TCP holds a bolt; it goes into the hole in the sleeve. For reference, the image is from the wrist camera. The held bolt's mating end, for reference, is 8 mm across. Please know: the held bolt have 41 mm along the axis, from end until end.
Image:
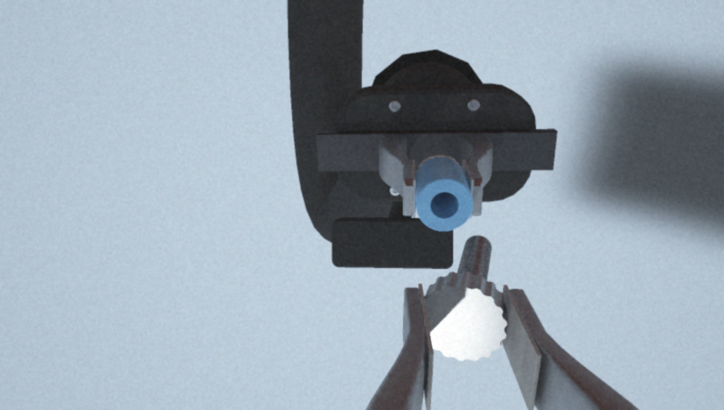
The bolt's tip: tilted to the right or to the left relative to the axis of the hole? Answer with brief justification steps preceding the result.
Tip at (478, 247)
30 mm back along its center line: (466, 298)
If it were straight, that would be at (494, 300)
The difference has a component of 26.5 px to the left
At about 4.29 px/mm, that's 26.5 / 4.29 = 6.2 mm
Its back end leans asin(6.2 / 30) = 12° that way, so its tip points to the right
=> Right
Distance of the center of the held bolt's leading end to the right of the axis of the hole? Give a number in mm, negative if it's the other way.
6.5
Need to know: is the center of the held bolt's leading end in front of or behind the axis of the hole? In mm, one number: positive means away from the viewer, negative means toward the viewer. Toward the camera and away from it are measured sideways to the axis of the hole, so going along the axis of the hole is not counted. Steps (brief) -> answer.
Tip at (478, 247), hole at (444, 205)
Gap along the axis ≈ 10.1 mm
Pushed straight in, it lands at (473, 233)
Its miss has a component of 33.9 px away from the viewer
Scale that way ≈ 3.0 px/mm
Offset = 33.9 / 3.0 = 11.3 mm
=> 11.3
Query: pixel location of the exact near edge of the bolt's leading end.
(475, 235)
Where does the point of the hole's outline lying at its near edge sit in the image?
(441, 192)
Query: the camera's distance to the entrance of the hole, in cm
15.5 cm
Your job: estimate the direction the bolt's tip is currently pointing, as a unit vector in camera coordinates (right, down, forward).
[0.30, -0.34, 0.89]
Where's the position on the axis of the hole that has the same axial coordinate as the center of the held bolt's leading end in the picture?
(446, 217)
